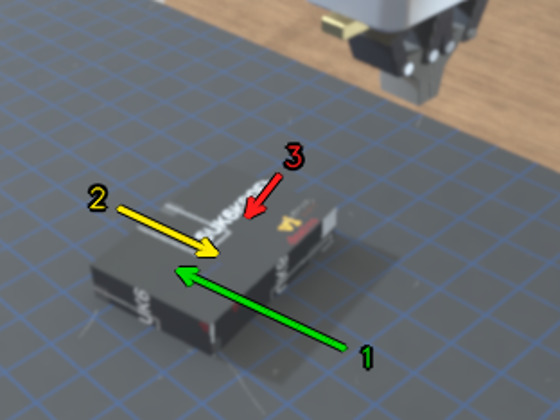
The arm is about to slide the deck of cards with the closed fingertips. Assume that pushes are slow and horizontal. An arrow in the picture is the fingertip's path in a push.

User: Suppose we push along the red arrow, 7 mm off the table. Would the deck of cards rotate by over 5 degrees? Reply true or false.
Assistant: false
